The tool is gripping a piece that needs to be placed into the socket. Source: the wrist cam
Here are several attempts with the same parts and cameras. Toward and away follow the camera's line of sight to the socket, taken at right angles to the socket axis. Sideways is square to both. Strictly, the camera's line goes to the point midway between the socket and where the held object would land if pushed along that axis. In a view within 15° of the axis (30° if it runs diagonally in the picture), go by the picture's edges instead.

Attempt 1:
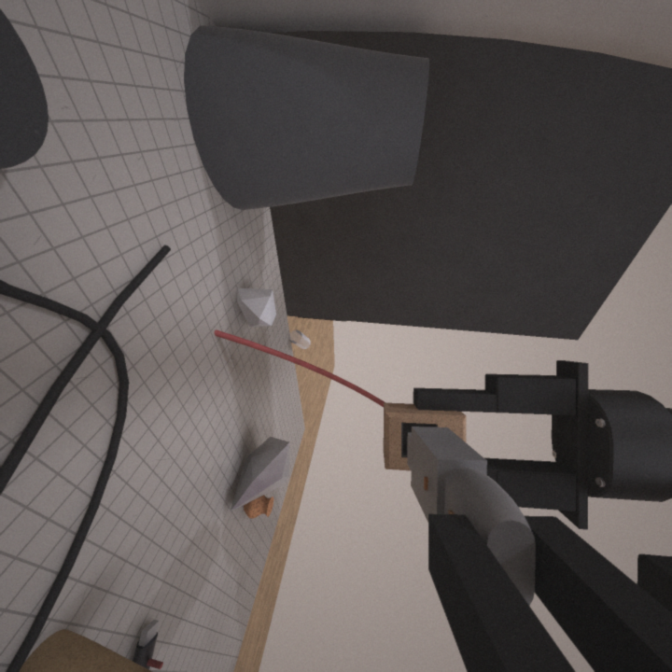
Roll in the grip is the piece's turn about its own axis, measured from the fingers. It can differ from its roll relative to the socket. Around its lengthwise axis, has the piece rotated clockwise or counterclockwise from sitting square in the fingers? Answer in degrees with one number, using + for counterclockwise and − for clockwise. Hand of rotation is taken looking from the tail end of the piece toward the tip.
-1

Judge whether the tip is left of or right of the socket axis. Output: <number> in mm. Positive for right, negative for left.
0.1

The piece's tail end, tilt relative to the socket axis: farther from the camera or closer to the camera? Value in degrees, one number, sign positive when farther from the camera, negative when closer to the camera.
3

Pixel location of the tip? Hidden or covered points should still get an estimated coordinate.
[422, 447]

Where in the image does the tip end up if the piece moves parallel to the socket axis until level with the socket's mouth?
[419, 440]

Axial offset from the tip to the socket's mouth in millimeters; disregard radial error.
10.9 mm

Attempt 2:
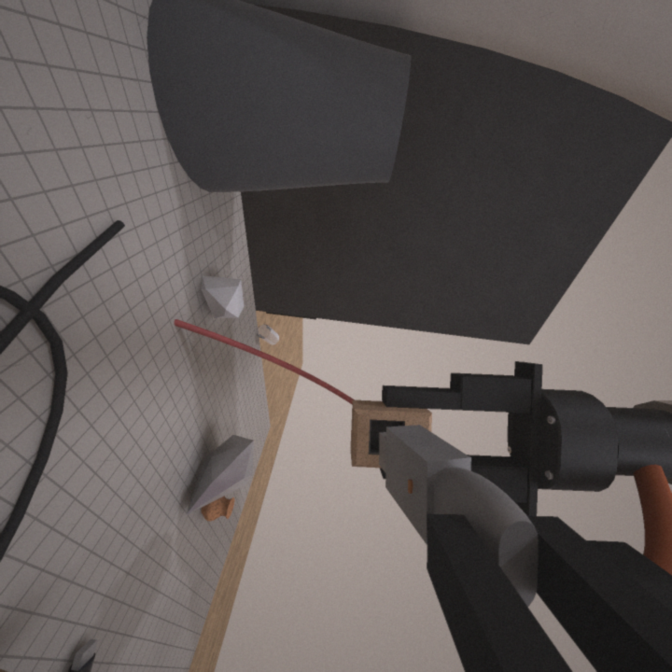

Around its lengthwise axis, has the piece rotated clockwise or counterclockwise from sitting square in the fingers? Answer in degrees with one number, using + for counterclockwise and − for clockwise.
0

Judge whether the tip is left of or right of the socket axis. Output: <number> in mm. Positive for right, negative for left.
1.5

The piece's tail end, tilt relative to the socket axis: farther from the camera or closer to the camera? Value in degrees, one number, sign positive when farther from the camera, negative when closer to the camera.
7

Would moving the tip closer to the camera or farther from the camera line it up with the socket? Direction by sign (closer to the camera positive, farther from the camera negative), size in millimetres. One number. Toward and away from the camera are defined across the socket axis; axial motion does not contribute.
0.9

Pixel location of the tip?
[393, 446]

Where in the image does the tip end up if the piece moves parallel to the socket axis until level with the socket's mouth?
[389, 438]

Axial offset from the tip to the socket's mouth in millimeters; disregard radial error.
13.1 mm
